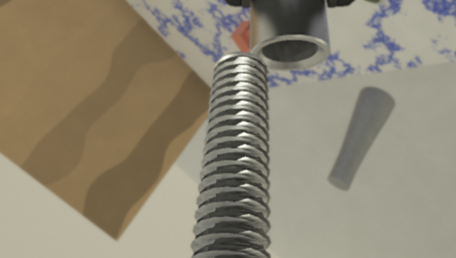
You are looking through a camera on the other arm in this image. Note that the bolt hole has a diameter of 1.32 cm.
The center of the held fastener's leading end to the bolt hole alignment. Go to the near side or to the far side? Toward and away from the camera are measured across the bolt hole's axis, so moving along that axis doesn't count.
far side

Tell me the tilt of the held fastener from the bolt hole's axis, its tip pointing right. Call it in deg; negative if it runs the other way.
1

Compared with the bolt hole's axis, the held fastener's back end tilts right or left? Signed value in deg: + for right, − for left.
-1

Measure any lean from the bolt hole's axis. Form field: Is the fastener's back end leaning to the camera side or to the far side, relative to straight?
The back end leans 21° to the camera side.
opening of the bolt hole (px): (290, 55)
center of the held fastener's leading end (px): (240, 70)
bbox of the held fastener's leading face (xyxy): [214, 50, 267, 88]
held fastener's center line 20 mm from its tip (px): (236, 150)
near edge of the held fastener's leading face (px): (239, 50)
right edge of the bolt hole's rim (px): (318, 54)
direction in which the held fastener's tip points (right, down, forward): [0.04, -0.68, 0.73]
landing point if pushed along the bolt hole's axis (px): (240, 45)
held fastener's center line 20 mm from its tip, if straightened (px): (240, 165)
